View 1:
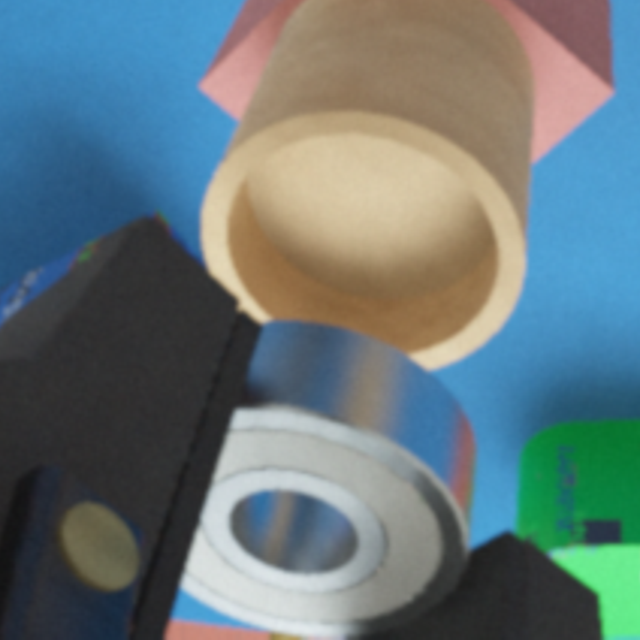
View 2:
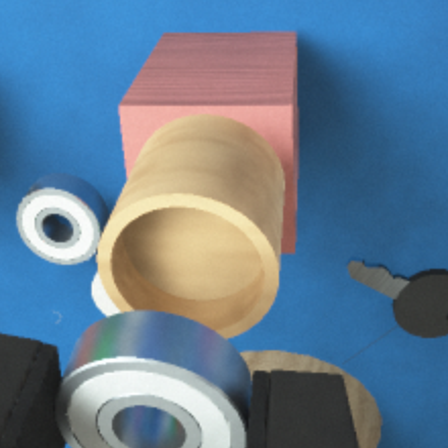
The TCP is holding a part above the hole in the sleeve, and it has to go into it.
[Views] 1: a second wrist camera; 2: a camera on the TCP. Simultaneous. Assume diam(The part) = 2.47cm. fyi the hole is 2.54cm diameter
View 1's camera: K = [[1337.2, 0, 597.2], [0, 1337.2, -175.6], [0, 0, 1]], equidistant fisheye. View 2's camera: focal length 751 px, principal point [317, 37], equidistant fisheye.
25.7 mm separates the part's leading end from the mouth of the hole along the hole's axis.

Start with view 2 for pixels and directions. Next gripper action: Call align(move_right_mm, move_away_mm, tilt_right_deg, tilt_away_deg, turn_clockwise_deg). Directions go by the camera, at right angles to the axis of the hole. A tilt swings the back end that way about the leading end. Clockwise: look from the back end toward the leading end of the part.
align(0.0, 0.0, 0, 0, 0)

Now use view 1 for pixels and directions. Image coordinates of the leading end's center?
[313, 444]

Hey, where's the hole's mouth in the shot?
[360, 252]

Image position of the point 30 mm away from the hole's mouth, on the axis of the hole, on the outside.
[304, 484]

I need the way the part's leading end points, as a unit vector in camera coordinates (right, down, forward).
[-0.01, -0.30, 0.95]

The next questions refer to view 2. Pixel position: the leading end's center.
[160, 381]

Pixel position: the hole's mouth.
[186, 273]

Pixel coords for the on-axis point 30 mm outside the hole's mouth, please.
[155, 403]

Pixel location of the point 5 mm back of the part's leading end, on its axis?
[154, 406]

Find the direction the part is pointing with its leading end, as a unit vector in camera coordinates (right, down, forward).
[-0.01, -0.30, 0.95]

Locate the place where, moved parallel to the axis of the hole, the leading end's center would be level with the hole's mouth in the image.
[186, 273]

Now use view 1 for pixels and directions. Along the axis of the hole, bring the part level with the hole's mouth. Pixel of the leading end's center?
[360, 252]
